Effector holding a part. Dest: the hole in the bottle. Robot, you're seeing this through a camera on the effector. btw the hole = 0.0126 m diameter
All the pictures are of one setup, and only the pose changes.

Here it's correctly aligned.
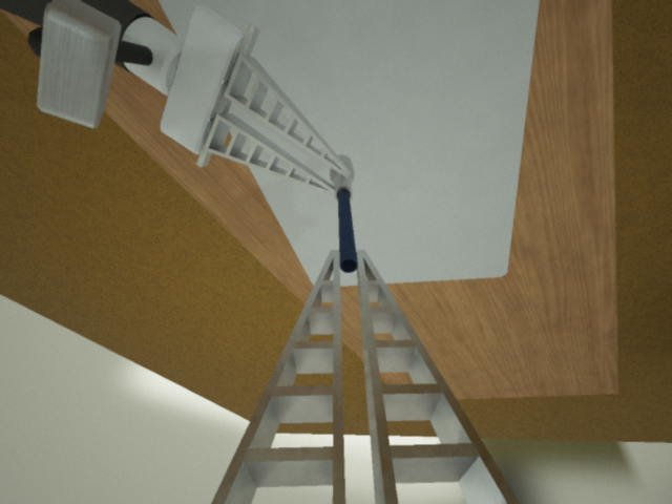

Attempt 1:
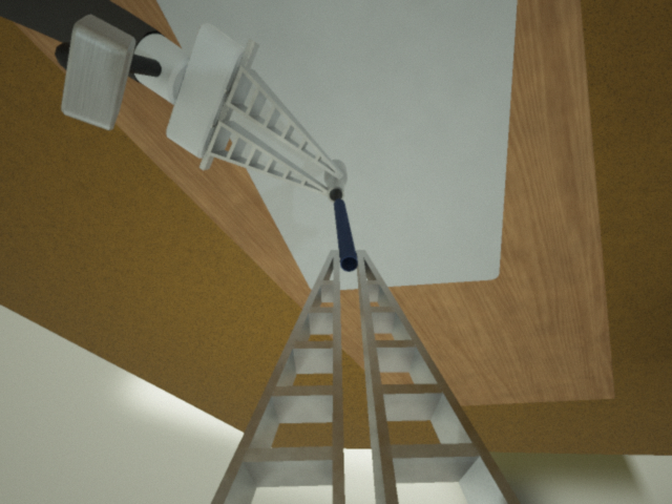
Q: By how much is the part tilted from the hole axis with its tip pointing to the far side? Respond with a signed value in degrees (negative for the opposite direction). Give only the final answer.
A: 2
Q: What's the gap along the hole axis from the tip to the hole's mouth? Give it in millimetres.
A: Hard to tell at this size: probably 8 to 37 mm. A closer look would help.

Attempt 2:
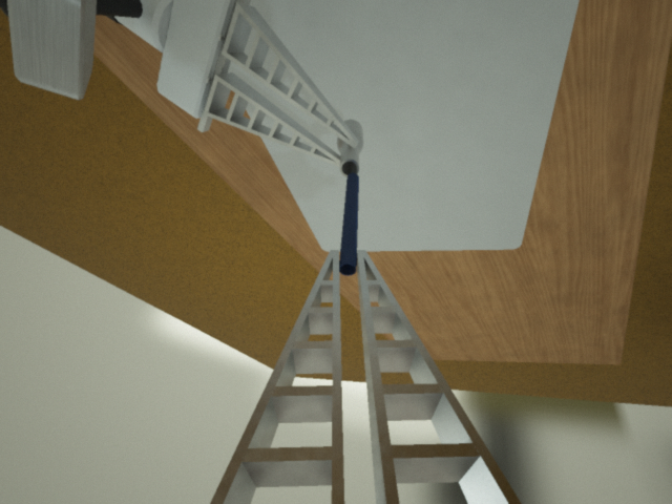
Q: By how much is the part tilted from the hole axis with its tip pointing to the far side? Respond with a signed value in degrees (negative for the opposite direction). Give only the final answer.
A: -3
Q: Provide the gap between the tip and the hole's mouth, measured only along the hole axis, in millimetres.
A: 5.1

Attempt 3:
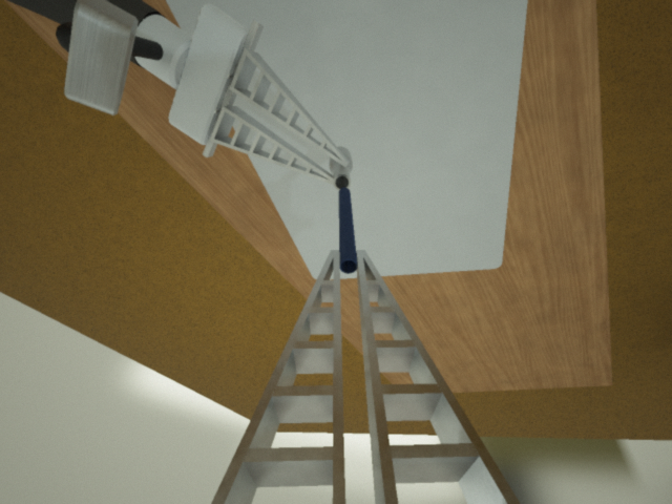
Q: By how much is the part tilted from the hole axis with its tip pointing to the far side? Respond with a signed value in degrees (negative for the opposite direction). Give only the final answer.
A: -2
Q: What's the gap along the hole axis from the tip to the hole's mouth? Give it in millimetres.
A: Hard to tell at this size: probably 11 to 39 mm. A closer look would help.

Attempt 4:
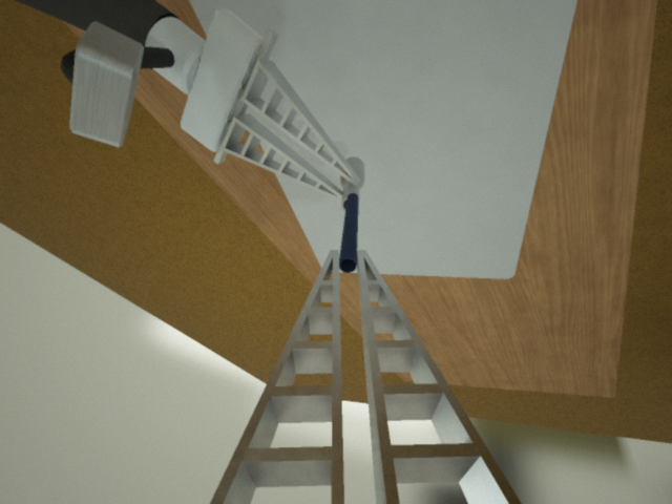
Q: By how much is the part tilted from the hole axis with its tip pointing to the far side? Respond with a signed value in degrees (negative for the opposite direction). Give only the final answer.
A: 6
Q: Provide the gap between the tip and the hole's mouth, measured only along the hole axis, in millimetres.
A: 7.2
